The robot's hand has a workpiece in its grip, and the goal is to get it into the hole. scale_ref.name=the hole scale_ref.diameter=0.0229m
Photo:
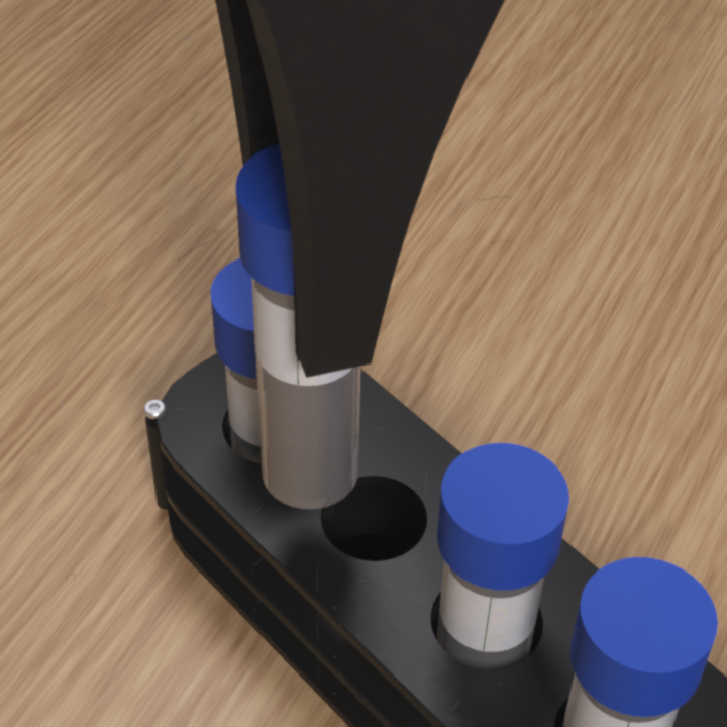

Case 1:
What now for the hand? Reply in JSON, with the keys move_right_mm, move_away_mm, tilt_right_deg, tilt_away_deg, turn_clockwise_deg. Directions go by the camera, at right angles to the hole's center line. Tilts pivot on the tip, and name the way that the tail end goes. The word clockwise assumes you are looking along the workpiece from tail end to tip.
{"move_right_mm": 13.4, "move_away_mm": 4.6, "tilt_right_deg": 0, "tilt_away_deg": 0, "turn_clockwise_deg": 0}
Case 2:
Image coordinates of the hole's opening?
(374, 517)
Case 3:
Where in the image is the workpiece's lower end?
(310, 473)
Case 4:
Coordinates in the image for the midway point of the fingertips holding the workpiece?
(308, 301)
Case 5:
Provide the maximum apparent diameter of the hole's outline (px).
106 px
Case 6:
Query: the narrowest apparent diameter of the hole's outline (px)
85 px
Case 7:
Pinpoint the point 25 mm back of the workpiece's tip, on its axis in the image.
(309, 391)
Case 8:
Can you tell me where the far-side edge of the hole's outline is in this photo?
(373, 475)
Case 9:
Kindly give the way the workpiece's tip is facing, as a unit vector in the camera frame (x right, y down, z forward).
[-0.02, 0.68, 0.73]
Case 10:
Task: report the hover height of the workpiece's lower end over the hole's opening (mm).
20.5 mm
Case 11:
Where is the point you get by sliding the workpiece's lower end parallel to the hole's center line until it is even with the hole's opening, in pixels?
(310, 534)
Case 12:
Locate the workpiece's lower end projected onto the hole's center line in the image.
(376, 456)
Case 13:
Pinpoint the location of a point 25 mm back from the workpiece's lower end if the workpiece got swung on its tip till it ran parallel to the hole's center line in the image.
(309, 391)
